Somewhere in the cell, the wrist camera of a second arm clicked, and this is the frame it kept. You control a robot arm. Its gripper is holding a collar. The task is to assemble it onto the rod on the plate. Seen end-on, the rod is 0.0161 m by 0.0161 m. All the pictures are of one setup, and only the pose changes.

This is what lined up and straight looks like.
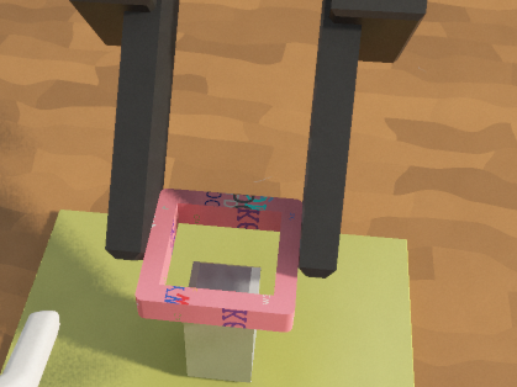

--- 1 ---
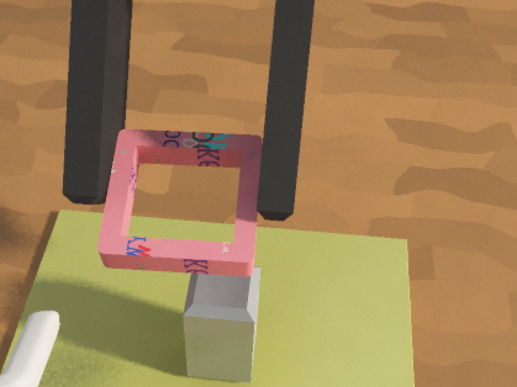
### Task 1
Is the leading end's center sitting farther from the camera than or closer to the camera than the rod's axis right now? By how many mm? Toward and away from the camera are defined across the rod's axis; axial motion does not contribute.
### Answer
farther, 11 mm
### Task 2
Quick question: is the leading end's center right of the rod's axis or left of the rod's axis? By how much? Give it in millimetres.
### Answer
left, 8 mm
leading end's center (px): x=184, y=208
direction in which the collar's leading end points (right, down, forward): [0.04, 0.44, 0.90]

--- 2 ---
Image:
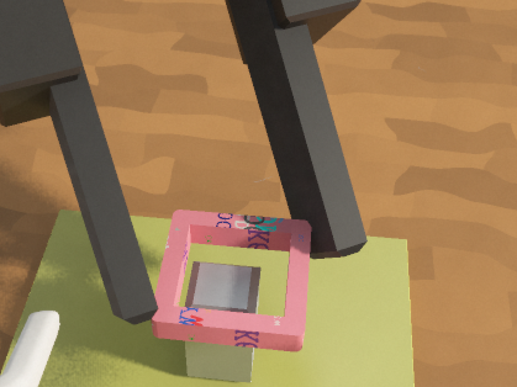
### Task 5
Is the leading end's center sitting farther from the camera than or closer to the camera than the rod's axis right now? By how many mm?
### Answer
0 mm
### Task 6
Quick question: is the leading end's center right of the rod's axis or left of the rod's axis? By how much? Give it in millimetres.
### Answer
right, 3 mm
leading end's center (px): x=234, y=286
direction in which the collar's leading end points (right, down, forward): [0.02, 0.60, 0.80]

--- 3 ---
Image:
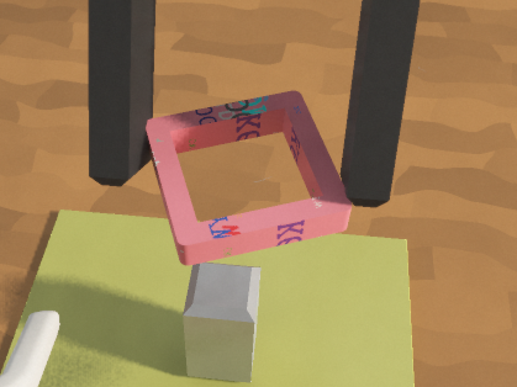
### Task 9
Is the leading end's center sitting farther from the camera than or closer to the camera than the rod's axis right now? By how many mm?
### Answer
farther, 2 mm
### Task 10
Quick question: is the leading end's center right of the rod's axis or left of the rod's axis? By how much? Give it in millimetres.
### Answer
right, 4 mm
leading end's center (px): x=243, y=185
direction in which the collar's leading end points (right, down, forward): [0.03, 0.53, 0.85]

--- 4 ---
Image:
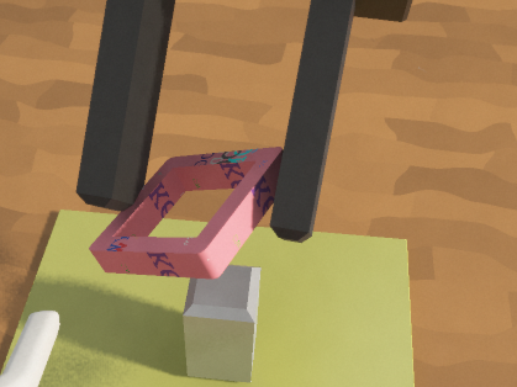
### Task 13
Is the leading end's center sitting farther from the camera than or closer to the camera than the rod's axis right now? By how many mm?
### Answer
farther, 2 mm
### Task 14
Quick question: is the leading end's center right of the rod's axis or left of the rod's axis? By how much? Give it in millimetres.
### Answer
left, 5 mm
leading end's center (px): x=197, y=223
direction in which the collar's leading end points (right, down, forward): [0.43, 0.71, 0.55]

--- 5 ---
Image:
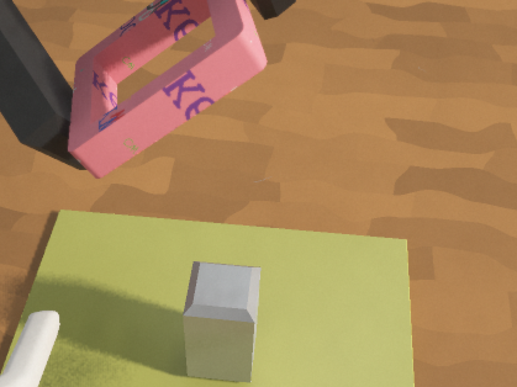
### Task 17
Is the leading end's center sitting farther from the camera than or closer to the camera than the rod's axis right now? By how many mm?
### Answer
farther, 1 mm
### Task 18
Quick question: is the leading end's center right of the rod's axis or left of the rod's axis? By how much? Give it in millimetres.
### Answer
left, 9 mm
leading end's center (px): x=171, y=78
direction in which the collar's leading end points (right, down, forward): [0.56, 0.56, 0.61]

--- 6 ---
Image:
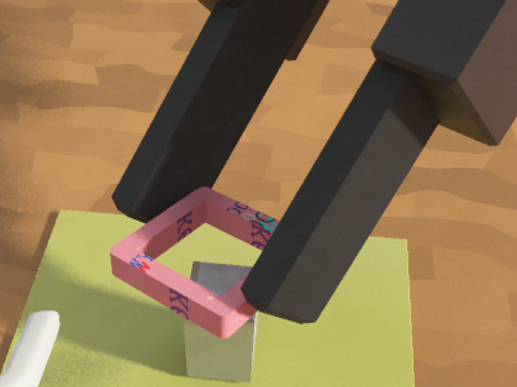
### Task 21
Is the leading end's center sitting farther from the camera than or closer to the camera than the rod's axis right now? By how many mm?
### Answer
farther, 1 mm
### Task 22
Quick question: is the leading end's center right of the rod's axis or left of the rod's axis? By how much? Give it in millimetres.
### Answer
left, 2 mm
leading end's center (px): x=212, y=267
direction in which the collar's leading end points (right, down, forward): [0.00, 0.73, 0.68]

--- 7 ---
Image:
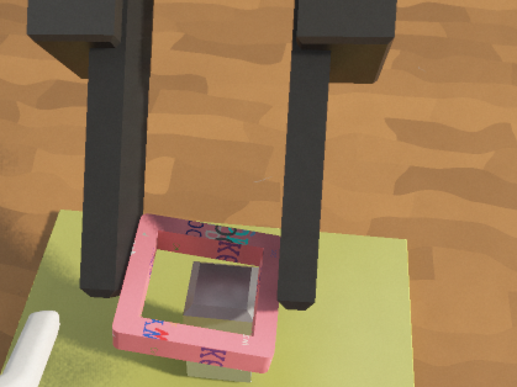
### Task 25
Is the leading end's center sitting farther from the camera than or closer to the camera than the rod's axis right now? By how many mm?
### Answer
closer, 7 mm
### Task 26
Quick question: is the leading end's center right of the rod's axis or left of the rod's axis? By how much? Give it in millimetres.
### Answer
left, 5 mm
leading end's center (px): x=200, y=299
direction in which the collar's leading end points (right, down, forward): [-0.10, 0.59, 0.80]
